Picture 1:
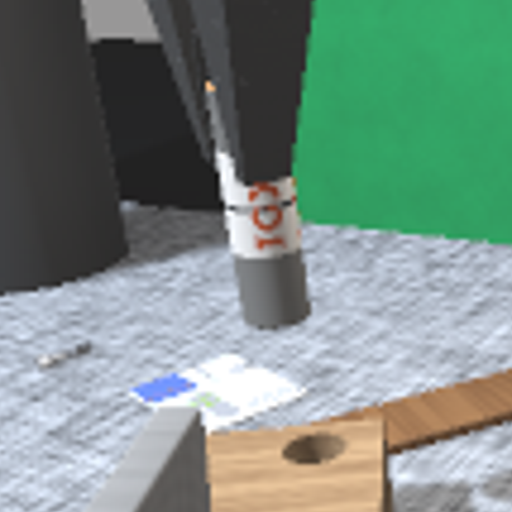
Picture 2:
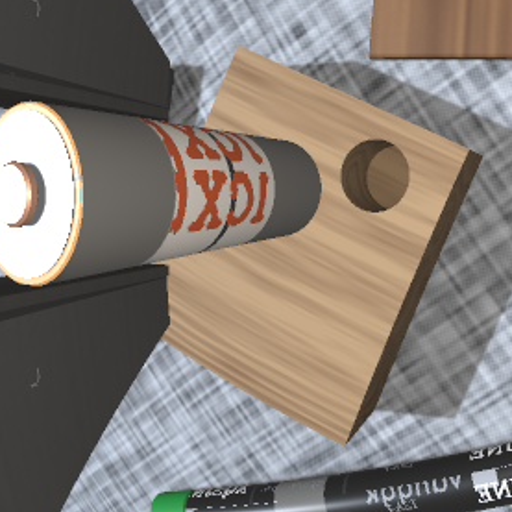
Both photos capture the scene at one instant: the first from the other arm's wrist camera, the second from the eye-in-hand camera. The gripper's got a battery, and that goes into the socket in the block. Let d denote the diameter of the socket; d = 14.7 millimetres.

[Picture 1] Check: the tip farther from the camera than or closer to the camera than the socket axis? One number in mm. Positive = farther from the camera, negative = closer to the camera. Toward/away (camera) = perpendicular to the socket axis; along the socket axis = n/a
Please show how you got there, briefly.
Picture 1: tip at (277, 317), socket at (314, 448)
Picture 2: tip at (279, 188), socket at (374, 175)
Let g be the gap along the axis, d the offset away from picture 1's camera, and s the offset to the right in picture 1
s ≈ -3.8 mm
In picture 1 it looks 28.8 mm out along the axis: 0.89 g + 0.45 d = 28.8
In picture 2 it looks 3.1 mm across the axis (down is positive): -0.98 d + 0.2 s = 3.1
Solving: g = 34.4 mm, d = -3.9 mm
Answer: -3.9
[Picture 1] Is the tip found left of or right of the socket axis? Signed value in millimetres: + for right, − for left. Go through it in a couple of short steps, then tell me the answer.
Tip at (277, 317), socket at (314, 448)
Gap along the axis ≈ 34.3 mm
Pushed straight in, it lands at (299, 459)
Its miss has a component of 17.2 px left
Scale that way ≈ 4.5 px/mm
Offset = 17.2 / 4.5 = 3.8 mm
Answer: -3.8
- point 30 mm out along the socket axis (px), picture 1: (297, 327)
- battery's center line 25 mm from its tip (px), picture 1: (260, 204)
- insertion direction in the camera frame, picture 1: [0.05, 0.90, 0.43]
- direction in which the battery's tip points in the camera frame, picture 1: [0.04, 0.89, 0.44]
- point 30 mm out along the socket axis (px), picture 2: (318, 170)
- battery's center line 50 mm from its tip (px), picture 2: (21, 194)
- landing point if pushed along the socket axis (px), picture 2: (352, 189)
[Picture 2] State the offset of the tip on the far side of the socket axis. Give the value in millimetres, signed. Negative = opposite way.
+4.7
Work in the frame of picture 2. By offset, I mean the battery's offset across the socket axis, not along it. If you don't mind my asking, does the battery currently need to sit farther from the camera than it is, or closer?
closer
